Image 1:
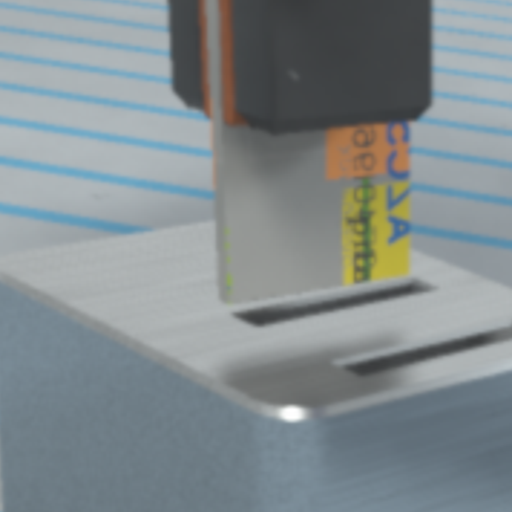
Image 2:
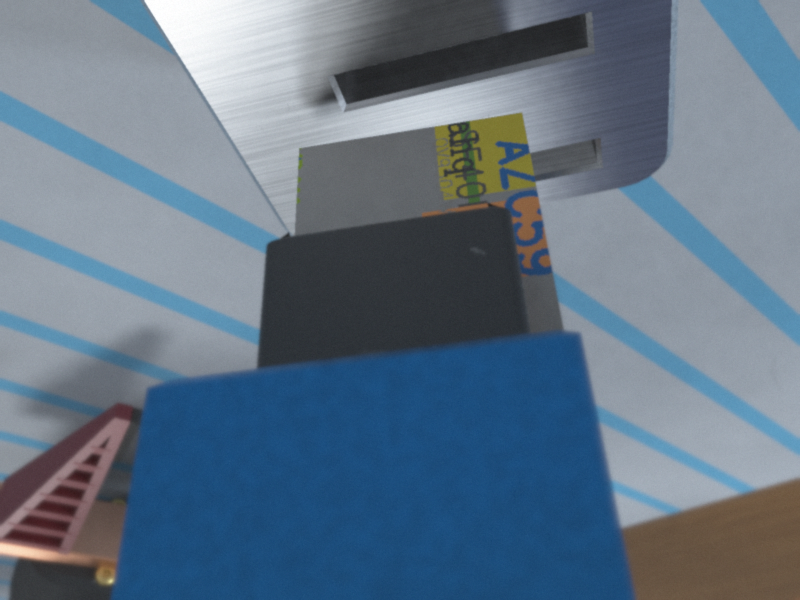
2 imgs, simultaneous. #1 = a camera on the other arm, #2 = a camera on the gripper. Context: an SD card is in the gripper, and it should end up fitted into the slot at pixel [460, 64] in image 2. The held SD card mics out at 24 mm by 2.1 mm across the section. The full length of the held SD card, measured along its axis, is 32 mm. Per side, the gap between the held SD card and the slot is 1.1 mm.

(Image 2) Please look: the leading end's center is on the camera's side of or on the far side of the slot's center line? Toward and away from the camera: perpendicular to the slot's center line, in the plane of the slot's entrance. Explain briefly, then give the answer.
Image 2: leading end at [410, 136], slot at [460, 64]
Image 1: leading end at [317, 287], slot at [338, 301]
Let g be the gap along the axis, d the offset away from image 2's camera, and s the offset to the right in image 2
s ≈ -6.1 mm
In image 2 it looks 6.4 mm out along the axis: 0.66 g + 0.75 d + 0.04 s = 6.4
In image 1 it looks 1.3 mm out along the axis: 0.95 g - 0.27 d + 0.16 s = 1.3
Solving: g = 3.9 mm, d = 5.4 mm
=> far side

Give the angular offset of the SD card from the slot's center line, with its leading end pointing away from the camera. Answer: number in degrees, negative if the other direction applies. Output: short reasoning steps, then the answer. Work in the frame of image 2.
If it were straight, the SD card would be seen about 46° from end-on
It's seen about 42° from end-on
Its tail end leans 46 - 42 = 4° towards the camera, so its leading end points away from the camera
=> 4

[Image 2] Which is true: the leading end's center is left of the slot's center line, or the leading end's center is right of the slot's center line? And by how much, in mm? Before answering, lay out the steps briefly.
Leading end at [410, 136], slot at [460, 64]
Gap along the axis ≈ 3.9 mm
Pushed straight in, it lands at [408, 110]
Its miss has a component of 56.8 px left
Scale that way ≈ 9.39 px/mm
Offset = 56.8 / 9.39 = 6.0 mm
=> left, 6.0 mm

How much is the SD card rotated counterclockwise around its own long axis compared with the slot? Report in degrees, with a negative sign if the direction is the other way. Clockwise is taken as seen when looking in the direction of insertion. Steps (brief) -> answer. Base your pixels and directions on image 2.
Across its leading end, its midline runs from [301, 153] to [522, 118]
Matched to the slot, that would run from [304, 160] to [521, 111]
So it's rolled about 5° clockwise
=> -5

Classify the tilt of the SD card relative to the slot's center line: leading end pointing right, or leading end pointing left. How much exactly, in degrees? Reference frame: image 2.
0 deg
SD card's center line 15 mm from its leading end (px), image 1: [314, 152]
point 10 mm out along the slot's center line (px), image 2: [470, 134]
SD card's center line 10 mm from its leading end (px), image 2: [414, 205]
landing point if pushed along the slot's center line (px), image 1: [317, 321]

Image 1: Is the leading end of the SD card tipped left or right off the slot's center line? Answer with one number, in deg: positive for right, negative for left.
2

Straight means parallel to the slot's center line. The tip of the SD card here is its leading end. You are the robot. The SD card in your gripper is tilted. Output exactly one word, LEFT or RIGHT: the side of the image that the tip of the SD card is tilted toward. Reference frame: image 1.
RIGHT
